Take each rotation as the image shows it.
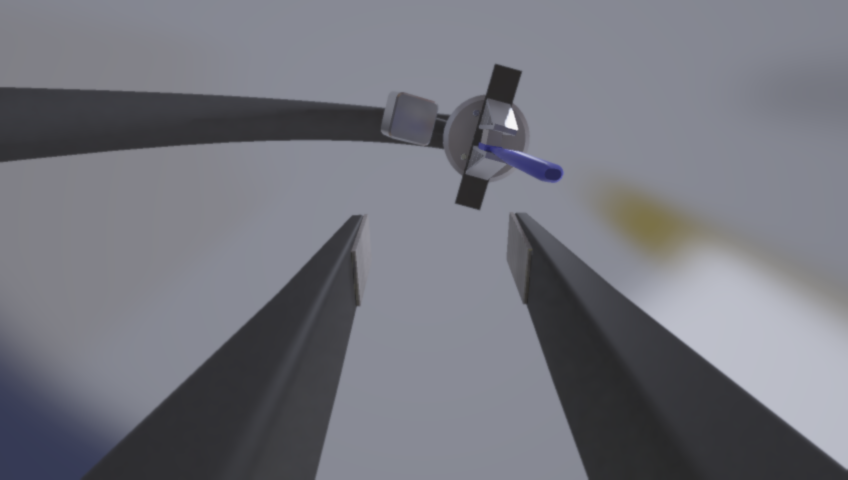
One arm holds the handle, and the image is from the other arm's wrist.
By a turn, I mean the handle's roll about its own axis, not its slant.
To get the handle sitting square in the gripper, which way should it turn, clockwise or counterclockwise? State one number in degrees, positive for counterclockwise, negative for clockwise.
-6
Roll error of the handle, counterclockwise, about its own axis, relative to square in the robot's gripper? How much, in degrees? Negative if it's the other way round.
6
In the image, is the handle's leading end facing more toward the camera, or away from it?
Toward
